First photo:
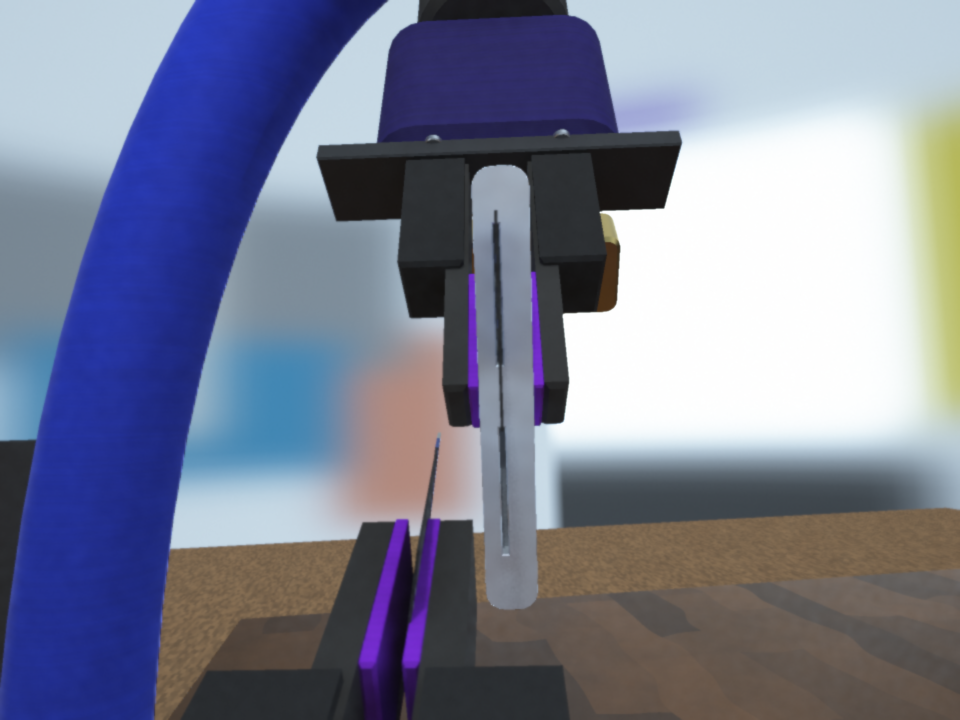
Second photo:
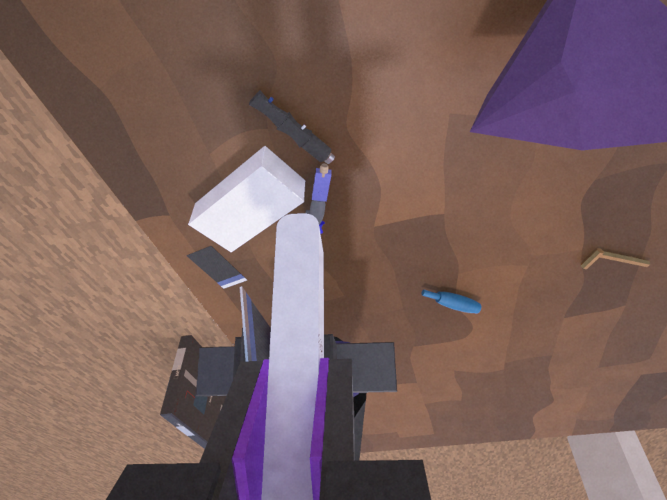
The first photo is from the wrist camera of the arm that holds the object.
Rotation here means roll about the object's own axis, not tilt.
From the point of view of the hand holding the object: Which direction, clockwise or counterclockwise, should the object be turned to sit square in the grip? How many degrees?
9° counterclockwise
